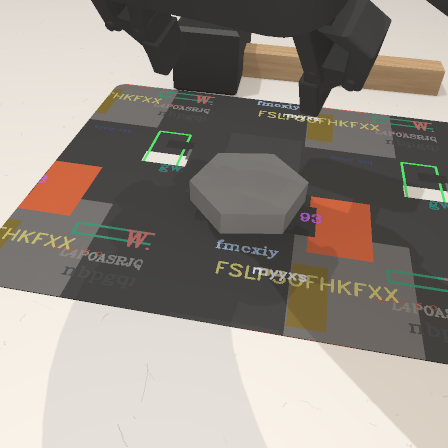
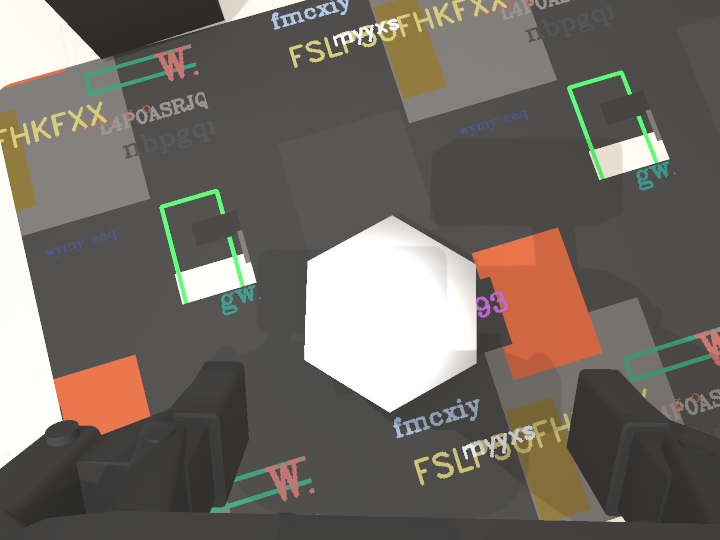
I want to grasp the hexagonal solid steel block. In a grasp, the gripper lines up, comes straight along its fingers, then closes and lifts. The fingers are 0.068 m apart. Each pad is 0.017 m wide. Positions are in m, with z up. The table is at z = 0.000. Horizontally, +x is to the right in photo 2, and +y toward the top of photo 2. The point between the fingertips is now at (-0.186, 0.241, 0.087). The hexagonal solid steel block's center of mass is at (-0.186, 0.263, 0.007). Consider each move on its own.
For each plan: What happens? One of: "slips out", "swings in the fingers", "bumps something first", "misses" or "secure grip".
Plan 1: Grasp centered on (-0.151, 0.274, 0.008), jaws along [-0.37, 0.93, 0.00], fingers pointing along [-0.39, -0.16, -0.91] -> slips out
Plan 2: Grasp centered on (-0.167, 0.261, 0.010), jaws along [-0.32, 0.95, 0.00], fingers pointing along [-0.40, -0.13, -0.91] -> bumps something first
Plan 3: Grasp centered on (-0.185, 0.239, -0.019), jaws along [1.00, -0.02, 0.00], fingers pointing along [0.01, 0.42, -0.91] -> bumps something first
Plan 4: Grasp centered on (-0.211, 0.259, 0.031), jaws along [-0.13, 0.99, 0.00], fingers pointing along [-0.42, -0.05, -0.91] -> misses
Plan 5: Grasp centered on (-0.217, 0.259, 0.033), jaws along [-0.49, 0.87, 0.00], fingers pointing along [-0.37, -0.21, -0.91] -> misses
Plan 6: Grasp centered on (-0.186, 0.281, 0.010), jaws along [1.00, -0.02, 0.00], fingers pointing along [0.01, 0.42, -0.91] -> secure grip
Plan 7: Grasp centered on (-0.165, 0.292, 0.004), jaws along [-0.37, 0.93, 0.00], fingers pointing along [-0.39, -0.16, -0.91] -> bumps something first
